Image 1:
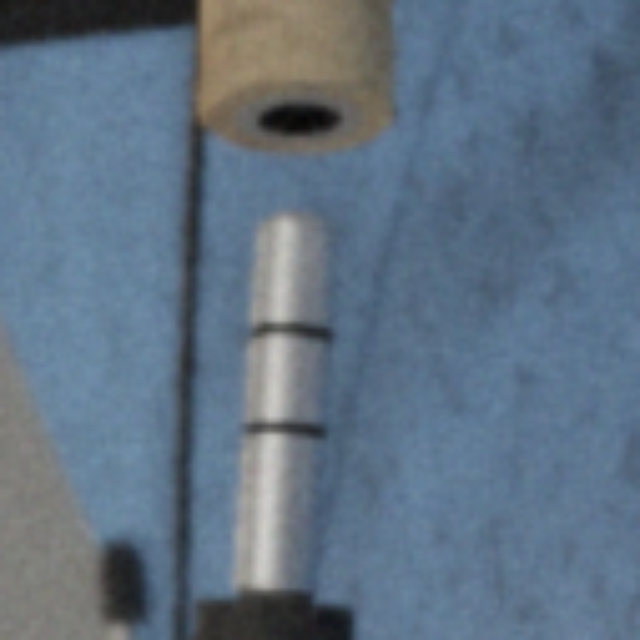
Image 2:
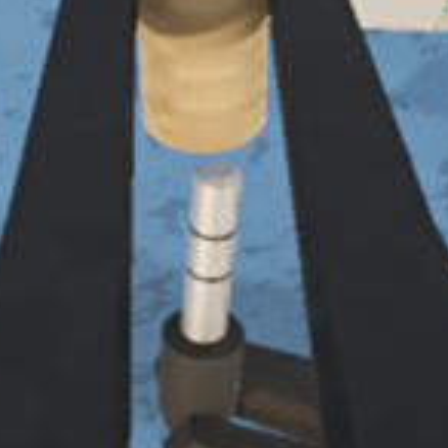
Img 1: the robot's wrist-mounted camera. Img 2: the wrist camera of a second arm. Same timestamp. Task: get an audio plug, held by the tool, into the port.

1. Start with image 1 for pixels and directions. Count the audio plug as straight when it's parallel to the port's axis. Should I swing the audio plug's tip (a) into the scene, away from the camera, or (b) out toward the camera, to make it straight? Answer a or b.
a
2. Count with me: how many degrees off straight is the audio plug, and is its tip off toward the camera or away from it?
5 degrees, toward the camera.
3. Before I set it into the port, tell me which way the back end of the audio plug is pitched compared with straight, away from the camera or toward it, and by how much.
Away from the camera by 5°
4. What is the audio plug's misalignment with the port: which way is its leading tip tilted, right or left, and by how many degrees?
Right, 5 degrees
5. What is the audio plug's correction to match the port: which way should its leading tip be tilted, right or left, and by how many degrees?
Left, 5 degrees
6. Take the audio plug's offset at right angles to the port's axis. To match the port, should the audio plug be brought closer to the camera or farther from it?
Farther
